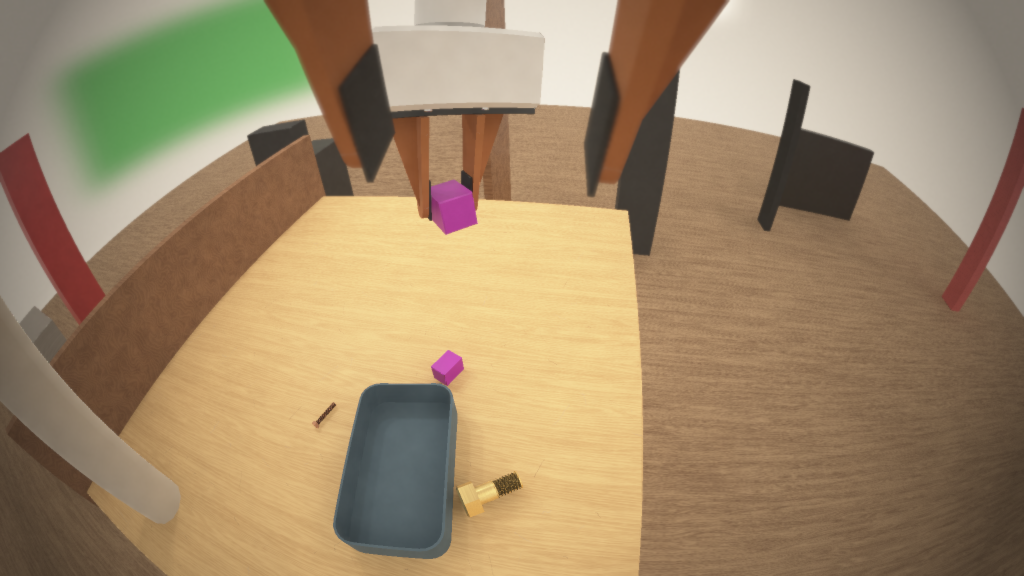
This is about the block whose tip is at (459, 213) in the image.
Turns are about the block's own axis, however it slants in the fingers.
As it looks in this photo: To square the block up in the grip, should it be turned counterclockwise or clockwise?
Clockwise
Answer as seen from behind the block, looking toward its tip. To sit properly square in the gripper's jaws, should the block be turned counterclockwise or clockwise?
Counterclockwise
